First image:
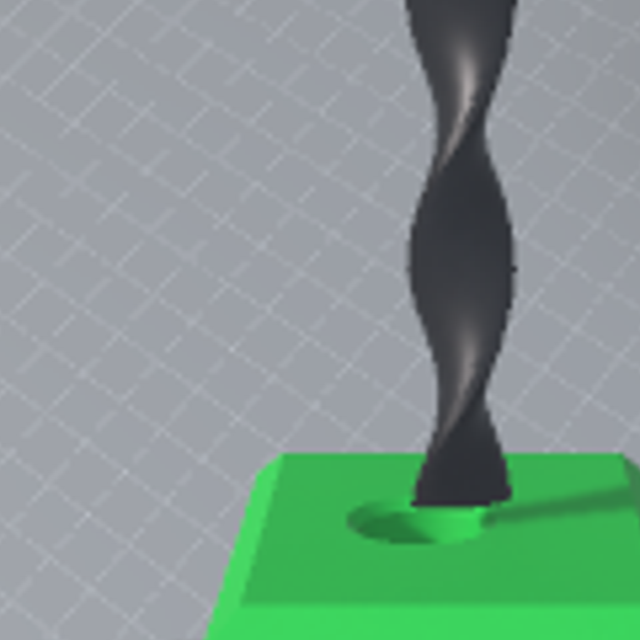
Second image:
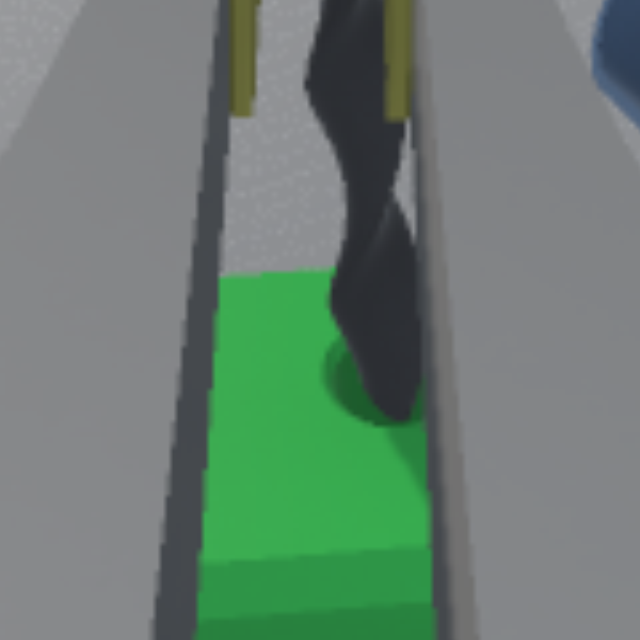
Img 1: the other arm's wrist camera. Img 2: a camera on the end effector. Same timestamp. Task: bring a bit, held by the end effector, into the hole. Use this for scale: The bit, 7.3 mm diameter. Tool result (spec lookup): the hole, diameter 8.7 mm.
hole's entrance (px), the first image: (420,519)
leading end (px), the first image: (462,500)
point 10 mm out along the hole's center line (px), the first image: (420,377)
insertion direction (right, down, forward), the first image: [0.00, 0.99, 0.15]
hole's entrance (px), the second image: (389,370)
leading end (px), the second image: (386,384)
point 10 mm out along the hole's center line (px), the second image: (385,257)
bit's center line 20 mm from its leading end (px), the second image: (362,150)
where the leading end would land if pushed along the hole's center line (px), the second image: (386,401)
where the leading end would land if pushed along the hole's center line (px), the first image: (462,522)
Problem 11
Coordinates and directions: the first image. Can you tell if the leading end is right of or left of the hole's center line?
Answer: right
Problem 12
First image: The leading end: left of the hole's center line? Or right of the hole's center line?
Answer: right
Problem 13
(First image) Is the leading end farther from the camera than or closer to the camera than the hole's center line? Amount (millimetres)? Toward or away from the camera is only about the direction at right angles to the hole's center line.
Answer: 0.5 mm closer
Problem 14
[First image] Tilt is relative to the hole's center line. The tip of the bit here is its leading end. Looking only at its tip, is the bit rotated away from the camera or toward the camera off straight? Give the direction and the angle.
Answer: Away from the camera, 3°
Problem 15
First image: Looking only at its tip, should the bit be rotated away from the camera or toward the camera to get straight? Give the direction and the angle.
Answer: Toward the camera, 3°
